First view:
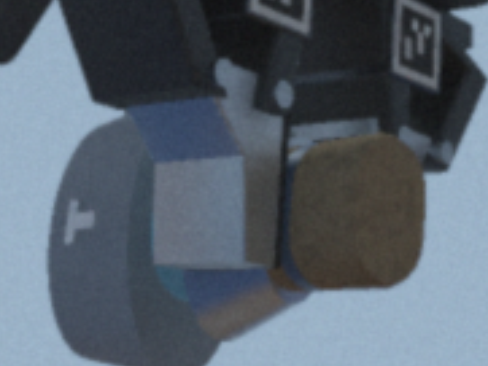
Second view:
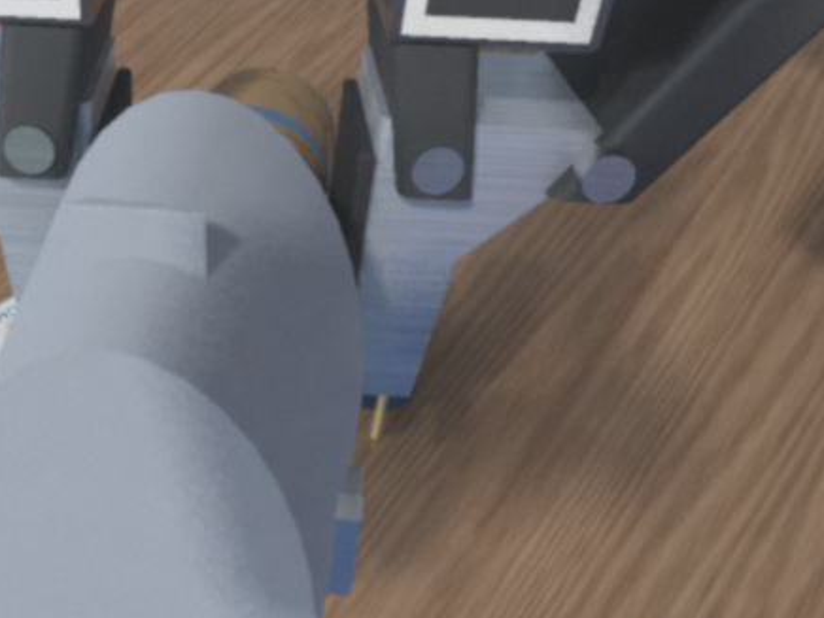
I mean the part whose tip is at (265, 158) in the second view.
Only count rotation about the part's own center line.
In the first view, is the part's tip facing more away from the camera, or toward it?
toward
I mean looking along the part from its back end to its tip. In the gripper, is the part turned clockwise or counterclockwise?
counterclockwise
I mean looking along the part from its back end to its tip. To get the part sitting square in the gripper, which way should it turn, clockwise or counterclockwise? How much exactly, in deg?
3° clockwise
